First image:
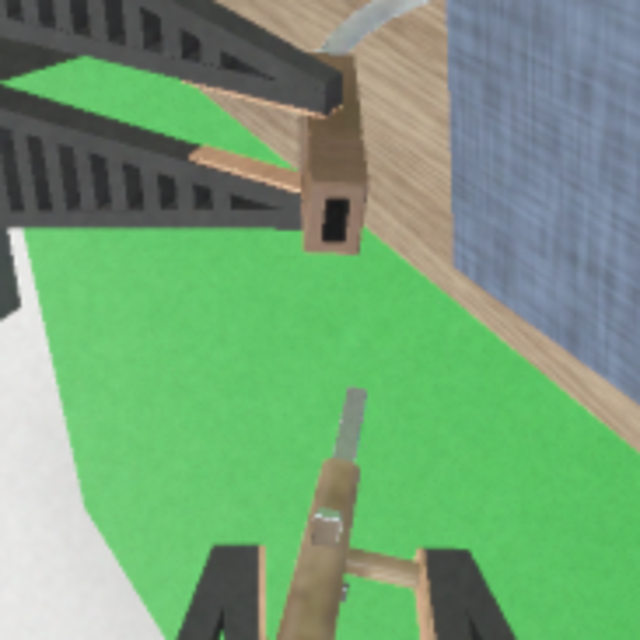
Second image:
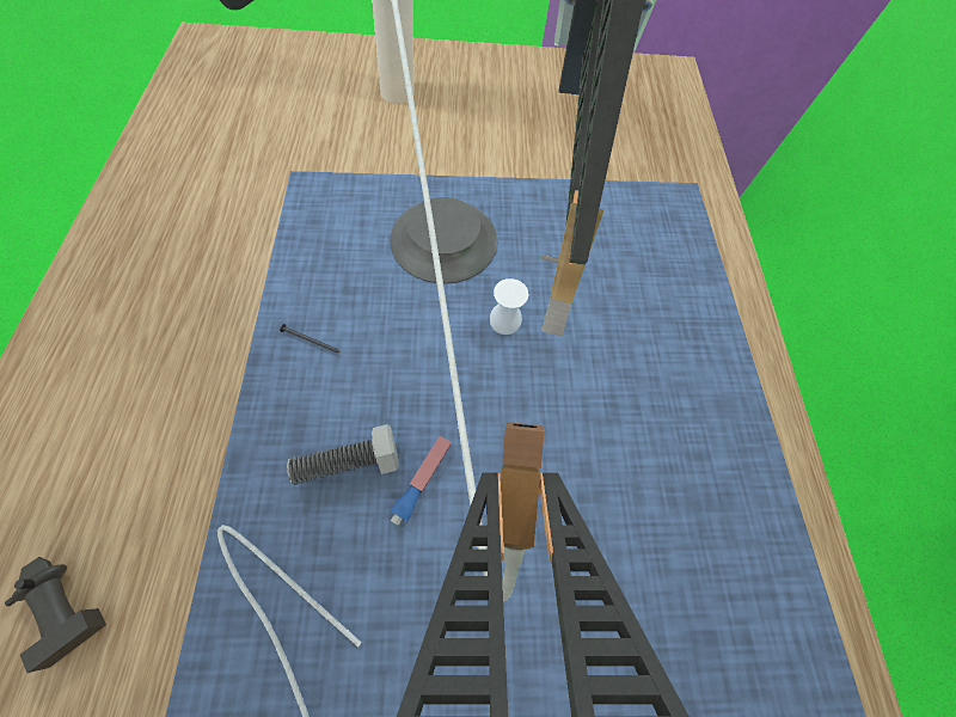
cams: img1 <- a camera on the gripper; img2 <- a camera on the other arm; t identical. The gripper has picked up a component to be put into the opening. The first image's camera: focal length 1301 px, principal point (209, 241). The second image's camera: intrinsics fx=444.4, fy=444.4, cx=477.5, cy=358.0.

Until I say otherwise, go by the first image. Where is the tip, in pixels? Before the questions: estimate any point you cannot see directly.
(355, 403)

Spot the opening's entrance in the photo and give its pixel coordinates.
(335, 220)

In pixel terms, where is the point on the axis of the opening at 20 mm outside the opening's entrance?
(342, 319)

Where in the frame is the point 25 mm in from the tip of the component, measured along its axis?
(315, 595)

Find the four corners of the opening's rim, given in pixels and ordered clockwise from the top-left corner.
(325, 197), (350, 198), (344, 243), (320, 242)

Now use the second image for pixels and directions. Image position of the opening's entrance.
(525, 425)

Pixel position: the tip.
(551, 333)

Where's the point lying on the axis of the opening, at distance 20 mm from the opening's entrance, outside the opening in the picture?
(530, 360)

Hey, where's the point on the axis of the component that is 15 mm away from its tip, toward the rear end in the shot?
(565, 284)

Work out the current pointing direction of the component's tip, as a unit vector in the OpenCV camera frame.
[-0.23, 0.94, 0.27]

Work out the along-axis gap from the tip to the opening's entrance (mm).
28 mm

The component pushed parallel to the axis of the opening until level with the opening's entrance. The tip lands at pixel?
(543, 426)

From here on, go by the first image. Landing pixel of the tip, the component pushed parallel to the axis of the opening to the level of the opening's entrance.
(343, 255)

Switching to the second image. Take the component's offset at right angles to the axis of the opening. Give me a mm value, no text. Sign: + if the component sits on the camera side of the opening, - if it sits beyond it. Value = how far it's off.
-2

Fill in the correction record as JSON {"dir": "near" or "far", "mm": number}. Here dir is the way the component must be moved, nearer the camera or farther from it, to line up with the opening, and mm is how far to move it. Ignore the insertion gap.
{"dir": "near", "mm": 2}

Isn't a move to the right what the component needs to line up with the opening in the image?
No

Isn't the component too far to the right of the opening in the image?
Yes

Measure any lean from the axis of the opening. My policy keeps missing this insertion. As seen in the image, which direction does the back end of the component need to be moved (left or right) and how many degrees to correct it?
Left, 10 degrees

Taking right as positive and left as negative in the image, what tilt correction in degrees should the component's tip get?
10°

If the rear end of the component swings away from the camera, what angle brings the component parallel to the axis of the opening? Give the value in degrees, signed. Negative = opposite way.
11

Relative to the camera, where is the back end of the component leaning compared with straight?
Toward the camera

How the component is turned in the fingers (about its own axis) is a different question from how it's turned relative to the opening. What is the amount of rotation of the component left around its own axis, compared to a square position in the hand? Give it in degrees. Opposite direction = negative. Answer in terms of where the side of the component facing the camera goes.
0

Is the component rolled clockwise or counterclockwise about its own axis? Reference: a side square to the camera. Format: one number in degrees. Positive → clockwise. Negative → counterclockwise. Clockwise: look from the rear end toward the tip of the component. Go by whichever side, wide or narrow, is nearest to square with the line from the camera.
-4

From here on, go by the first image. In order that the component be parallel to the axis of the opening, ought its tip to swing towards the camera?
no

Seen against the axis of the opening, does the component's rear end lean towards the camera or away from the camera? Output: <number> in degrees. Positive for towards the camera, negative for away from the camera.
-8
